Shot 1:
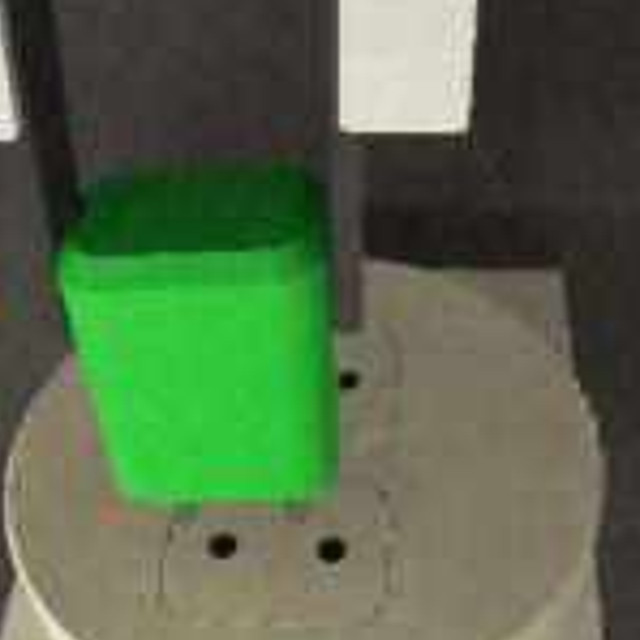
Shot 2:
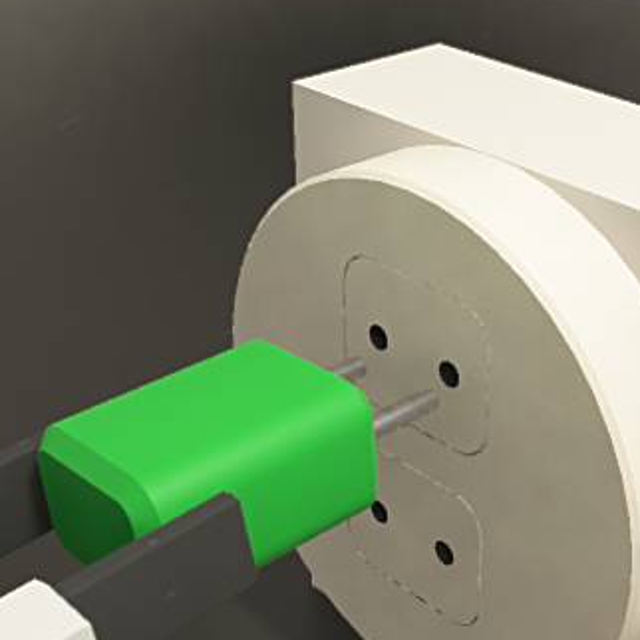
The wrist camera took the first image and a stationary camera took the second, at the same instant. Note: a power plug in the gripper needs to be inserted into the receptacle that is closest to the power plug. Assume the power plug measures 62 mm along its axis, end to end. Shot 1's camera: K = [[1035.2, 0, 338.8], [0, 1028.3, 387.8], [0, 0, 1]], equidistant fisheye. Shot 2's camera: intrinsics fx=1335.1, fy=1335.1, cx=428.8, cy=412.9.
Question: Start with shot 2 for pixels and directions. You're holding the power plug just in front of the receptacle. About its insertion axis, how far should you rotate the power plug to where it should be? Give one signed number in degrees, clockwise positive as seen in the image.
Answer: +4.2°
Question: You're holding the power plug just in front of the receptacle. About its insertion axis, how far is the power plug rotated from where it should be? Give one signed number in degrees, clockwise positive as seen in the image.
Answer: -4.2°
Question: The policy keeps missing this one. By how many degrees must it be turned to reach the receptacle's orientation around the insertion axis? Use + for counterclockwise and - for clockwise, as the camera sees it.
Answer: -4.2°
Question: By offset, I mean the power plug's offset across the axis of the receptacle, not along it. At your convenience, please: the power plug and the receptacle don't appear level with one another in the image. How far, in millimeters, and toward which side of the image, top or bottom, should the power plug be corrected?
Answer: Toward the top, 3.0 mm
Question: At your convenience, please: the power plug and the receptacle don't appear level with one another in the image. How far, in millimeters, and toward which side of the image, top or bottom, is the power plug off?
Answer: Toward the bottom, 3.0 mm
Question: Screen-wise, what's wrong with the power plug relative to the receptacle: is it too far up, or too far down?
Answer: It's too far down on the screen.
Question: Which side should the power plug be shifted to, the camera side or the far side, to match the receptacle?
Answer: The far side, 3.8 mm.
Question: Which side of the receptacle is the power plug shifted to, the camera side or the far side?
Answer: The camera side, 3.8 mm.
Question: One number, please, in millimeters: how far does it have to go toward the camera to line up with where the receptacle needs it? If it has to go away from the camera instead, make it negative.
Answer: -3.8 mm
